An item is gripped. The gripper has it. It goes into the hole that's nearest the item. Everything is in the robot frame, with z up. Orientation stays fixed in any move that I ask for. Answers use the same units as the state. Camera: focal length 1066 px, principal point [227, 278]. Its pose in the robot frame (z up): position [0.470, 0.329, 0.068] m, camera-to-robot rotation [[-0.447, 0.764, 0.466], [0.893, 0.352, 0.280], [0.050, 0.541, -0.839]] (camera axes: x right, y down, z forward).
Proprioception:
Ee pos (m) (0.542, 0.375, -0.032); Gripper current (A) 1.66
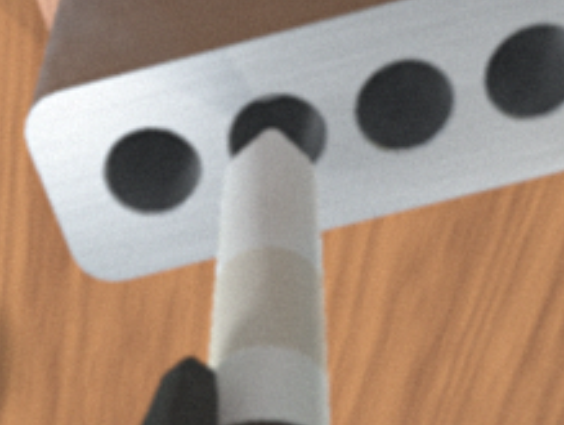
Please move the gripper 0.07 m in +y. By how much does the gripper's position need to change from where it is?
(0.000, 0.070, 0.000)
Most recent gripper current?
1.66 A
